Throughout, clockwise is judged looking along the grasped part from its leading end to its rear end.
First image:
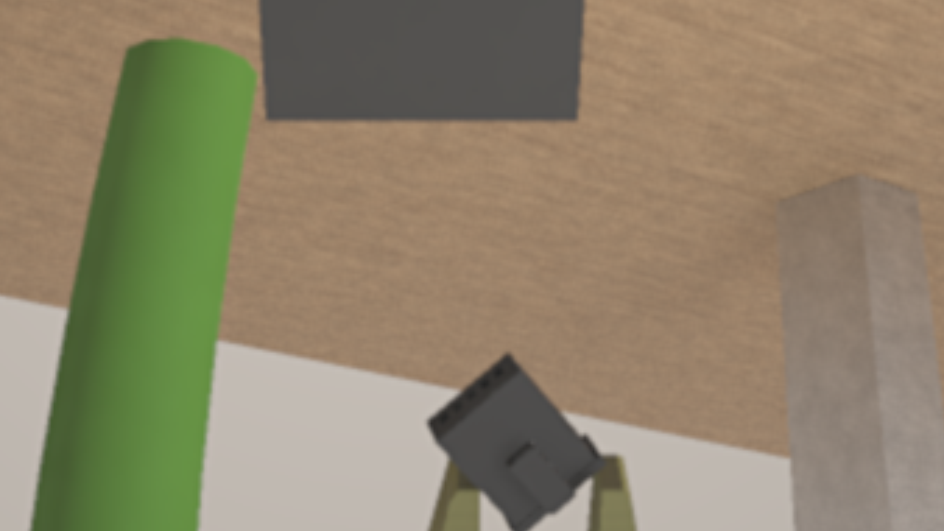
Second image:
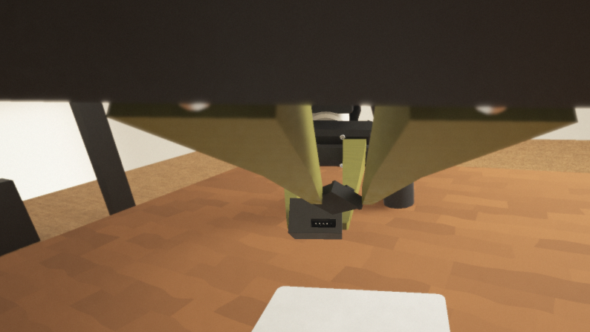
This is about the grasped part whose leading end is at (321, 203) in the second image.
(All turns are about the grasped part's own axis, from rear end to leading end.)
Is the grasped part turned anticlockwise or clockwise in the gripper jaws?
Anticlockwise
